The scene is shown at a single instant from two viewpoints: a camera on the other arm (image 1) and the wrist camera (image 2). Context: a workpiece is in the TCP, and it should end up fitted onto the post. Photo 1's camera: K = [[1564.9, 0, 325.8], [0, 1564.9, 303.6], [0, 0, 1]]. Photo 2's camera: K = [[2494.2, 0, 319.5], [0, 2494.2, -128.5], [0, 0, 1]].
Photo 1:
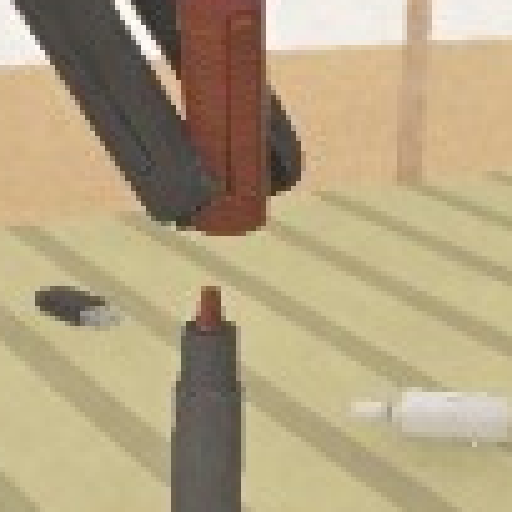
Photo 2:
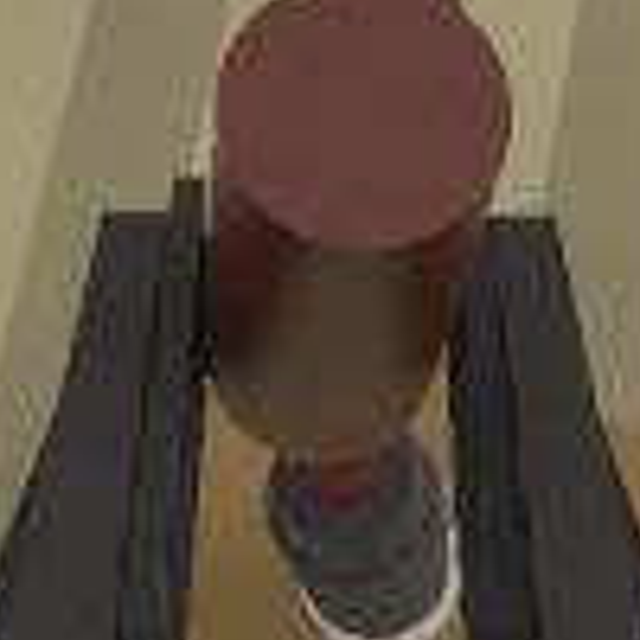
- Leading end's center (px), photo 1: [227, 220]
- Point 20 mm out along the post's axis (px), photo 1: [213, 154]
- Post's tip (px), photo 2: [336, 452]
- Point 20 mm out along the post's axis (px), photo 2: [309, 376]
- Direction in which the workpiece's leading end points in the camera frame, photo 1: [-0.01, 0.89, 0.45]
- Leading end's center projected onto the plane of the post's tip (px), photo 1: [225, 294]

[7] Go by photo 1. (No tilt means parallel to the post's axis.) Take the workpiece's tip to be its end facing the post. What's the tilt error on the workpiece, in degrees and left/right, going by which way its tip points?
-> 2° right

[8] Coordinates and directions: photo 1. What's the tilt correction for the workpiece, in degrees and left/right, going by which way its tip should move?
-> 2° left
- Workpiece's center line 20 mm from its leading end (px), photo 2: [345, 213]

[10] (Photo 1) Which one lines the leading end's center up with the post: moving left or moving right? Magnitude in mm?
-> 2.1 mm left

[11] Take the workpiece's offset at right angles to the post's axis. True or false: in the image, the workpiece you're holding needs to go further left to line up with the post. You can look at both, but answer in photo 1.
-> True
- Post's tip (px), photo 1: [210, 288]

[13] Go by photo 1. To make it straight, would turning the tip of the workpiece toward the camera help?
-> Yes

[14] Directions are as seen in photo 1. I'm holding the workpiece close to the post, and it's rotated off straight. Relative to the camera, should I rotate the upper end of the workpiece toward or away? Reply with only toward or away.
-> away

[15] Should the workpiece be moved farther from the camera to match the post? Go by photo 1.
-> Yes
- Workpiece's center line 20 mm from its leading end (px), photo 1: [224, 86]
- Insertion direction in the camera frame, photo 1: [-0.04, 0.95, 0.32]
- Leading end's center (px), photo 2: [321, 349]
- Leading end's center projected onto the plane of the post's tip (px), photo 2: [335, 393]
